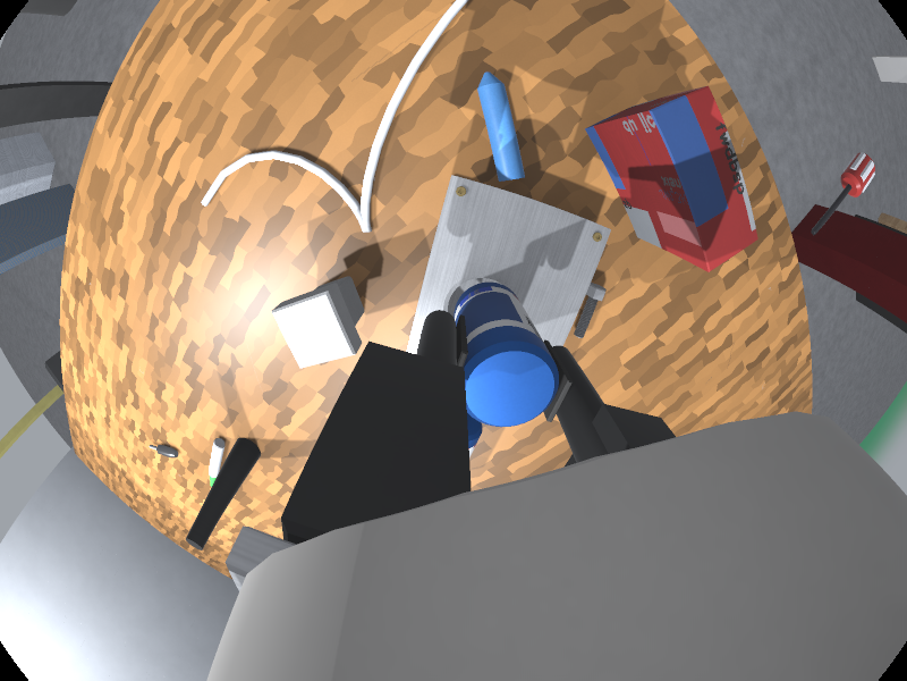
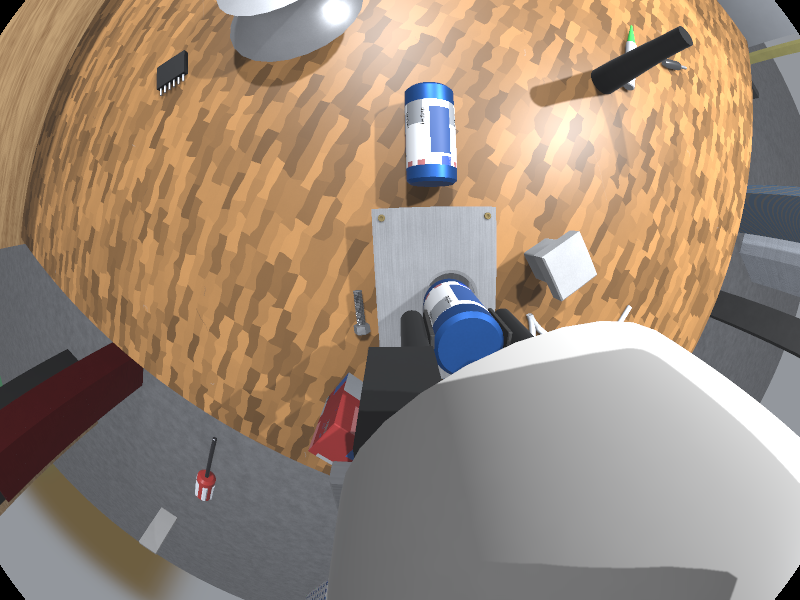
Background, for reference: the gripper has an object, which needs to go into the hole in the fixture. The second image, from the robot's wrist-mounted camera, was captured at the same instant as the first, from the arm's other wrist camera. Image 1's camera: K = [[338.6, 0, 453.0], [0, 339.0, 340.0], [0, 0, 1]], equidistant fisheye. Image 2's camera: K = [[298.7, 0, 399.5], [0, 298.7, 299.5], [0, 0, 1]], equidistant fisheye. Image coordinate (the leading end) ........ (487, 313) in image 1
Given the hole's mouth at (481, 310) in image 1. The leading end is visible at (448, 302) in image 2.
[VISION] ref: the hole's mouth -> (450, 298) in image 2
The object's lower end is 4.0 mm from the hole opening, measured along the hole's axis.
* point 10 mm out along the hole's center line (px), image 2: (453, 302)
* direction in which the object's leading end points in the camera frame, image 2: [0.01, -0.29, 0.96]
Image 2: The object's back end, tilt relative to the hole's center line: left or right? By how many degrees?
1° left
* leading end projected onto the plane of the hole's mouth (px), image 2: (446, 300)
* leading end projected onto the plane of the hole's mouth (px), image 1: (487, 309)
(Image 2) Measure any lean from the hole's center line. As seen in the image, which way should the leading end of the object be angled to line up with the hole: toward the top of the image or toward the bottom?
bottom
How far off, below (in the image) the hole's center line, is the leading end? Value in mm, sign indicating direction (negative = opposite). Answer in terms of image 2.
1.4
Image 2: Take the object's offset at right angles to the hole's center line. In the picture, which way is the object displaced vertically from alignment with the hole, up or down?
Down
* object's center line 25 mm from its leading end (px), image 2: (455, 317)
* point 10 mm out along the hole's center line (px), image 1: (482, 320)
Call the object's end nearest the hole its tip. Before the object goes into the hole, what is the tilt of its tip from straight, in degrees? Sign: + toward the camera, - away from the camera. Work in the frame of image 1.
-2°
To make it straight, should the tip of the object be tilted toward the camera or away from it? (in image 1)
The tip should be tilted 2° toward the camera.
